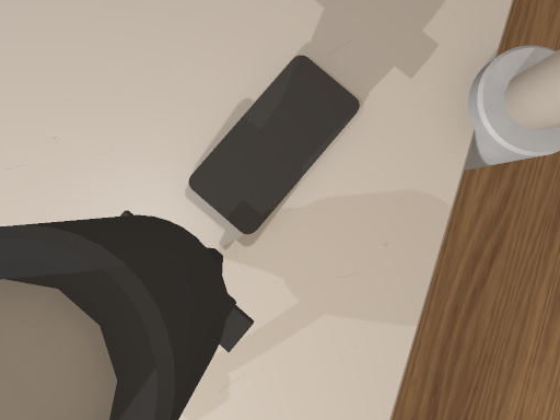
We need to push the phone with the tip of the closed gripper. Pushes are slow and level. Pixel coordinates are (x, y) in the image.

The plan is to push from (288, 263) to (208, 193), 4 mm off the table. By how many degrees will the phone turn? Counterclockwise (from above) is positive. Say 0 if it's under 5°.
-28
